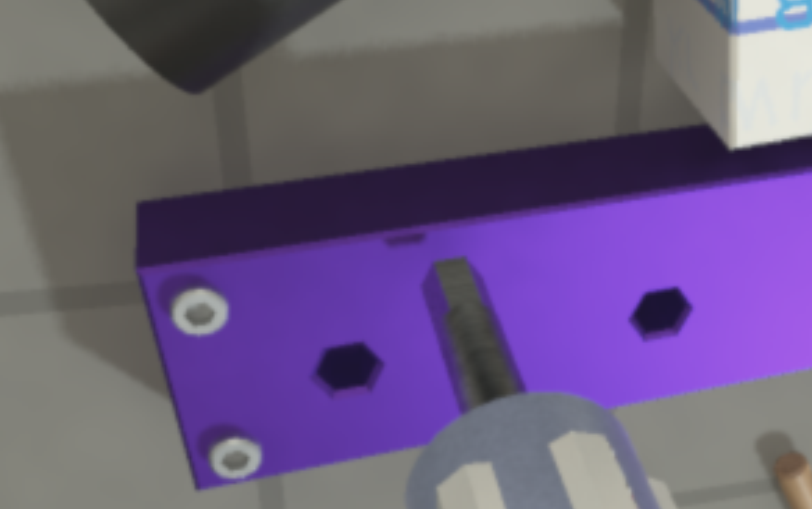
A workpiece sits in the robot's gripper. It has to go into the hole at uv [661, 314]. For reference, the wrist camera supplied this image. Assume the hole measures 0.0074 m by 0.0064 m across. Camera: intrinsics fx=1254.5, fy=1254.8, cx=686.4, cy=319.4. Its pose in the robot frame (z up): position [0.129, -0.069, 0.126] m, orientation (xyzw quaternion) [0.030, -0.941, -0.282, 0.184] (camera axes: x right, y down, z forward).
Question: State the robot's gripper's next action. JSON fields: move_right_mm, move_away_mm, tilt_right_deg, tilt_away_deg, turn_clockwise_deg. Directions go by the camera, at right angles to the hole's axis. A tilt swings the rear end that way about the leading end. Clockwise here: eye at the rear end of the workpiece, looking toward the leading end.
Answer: {"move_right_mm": 21.0, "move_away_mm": 21.8, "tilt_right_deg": 0, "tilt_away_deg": -2, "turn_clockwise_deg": 0}
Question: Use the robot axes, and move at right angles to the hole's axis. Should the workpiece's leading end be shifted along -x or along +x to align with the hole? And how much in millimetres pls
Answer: -x, 28.7 mm
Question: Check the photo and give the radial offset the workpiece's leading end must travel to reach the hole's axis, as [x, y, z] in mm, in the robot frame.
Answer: [-28.7, 9.6, 0.0]
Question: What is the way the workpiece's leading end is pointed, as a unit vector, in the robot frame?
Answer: [0.01, -0.04, -1.00]
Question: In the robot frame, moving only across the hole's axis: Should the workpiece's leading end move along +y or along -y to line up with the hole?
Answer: +y
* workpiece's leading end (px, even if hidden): [450, 278]
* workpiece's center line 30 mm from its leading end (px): [510, 450]
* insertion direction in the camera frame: [-0.33, -0.54, 0.77]
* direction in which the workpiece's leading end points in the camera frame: [-0.33, -0.57, 0.75]
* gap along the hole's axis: 5.1 mm
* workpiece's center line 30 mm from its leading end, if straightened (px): [508, 441]
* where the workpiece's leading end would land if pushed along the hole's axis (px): [442, 256]
